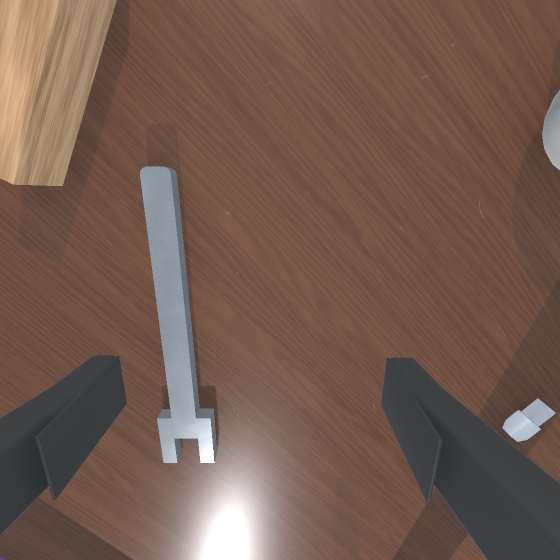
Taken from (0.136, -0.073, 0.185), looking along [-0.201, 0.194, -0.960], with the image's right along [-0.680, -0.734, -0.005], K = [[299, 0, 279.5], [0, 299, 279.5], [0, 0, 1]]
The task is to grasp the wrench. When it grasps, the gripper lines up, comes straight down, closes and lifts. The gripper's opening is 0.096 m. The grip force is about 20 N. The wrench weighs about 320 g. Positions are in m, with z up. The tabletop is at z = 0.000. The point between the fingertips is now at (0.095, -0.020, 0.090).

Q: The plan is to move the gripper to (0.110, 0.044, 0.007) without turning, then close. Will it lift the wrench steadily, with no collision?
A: Yes.
